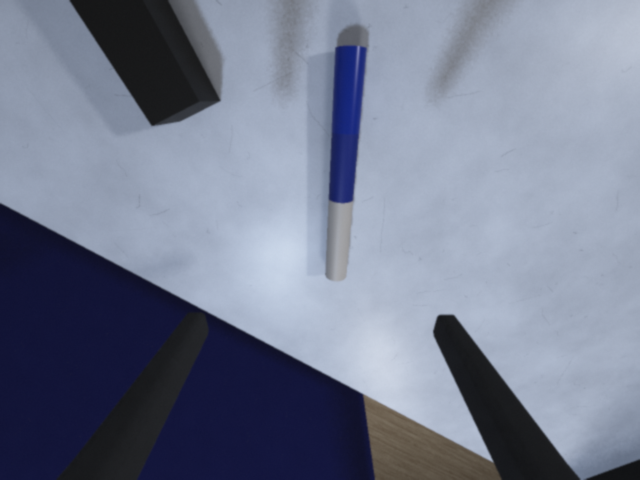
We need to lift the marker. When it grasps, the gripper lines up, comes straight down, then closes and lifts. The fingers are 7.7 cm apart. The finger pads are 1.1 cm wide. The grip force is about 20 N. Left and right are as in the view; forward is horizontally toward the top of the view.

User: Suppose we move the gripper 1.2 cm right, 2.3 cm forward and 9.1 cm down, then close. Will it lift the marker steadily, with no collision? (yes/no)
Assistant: no

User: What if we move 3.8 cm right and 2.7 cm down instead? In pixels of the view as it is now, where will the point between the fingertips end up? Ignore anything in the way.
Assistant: (409, 276)

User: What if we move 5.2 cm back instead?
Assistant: (320, 413)

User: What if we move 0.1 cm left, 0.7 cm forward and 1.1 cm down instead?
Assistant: (316, 287)

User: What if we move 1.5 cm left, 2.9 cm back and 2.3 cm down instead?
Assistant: (288, 332)
